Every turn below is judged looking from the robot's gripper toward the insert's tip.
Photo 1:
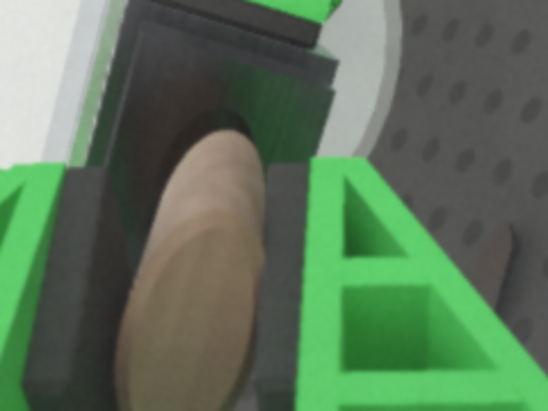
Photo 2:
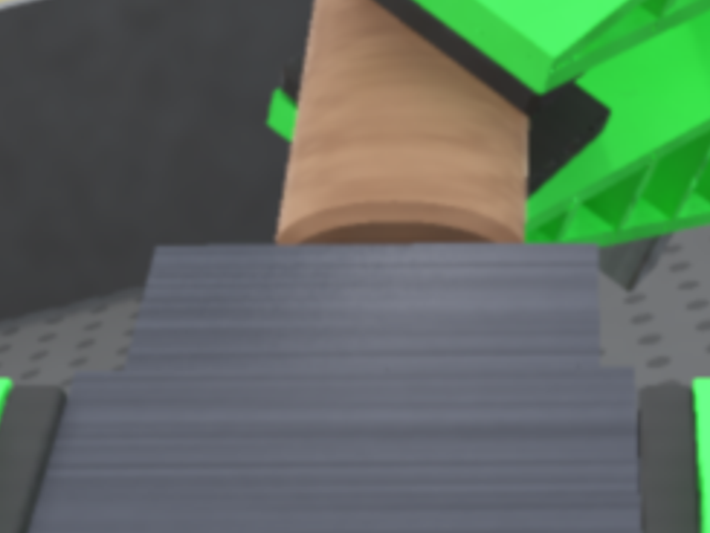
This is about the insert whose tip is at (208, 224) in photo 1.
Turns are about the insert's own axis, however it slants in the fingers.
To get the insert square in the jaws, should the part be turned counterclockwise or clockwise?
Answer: Counterclockwise
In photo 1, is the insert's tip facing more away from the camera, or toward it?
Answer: Away
